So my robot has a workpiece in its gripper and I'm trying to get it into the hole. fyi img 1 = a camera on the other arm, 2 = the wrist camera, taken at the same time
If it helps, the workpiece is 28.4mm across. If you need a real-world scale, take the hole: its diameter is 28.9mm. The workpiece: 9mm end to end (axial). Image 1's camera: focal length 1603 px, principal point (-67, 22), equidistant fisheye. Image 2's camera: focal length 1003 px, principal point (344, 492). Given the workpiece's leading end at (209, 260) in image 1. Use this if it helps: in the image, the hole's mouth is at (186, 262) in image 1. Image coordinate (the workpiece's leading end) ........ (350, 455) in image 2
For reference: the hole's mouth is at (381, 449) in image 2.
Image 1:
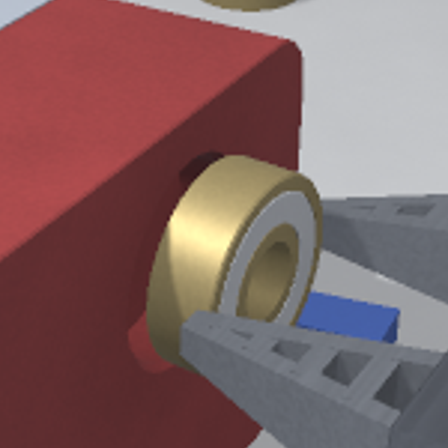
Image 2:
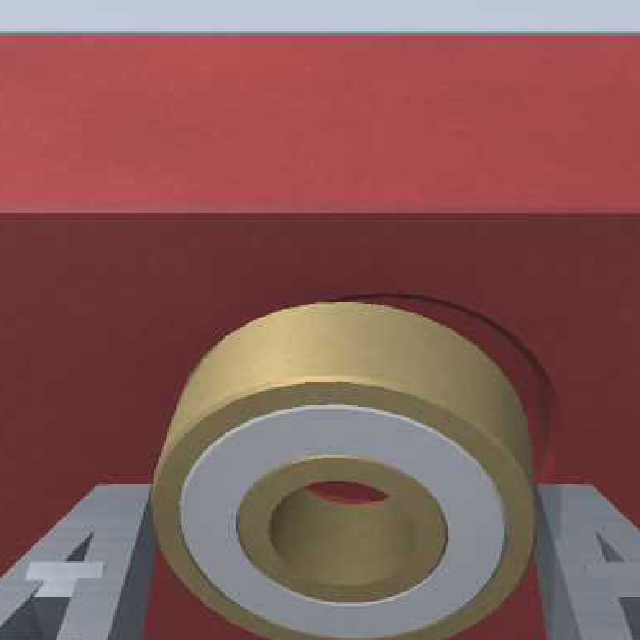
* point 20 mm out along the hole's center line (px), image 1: (322, 304)
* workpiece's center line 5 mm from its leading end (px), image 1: (241, 271)
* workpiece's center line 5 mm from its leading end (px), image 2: (345, 497)
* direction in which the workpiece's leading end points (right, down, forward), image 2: [0.08, -0.67, 0.73]
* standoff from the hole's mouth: 4.7 mm
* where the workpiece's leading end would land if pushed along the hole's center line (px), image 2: (350, 418)
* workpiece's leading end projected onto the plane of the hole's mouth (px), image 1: (177, 250)
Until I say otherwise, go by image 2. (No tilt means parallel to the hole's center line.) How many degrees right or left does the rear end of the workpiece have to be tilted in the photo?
4° right.
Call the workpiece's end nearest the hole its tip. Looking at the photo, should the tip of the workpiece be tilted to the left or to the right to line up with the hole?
To the left.
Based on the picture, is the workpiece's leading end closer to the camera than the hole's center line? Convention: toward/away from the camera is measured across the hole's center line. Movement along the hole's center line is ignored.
yes
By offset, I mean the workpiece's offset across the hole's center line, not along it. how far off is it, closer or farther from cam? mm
closer, 3.4 mm
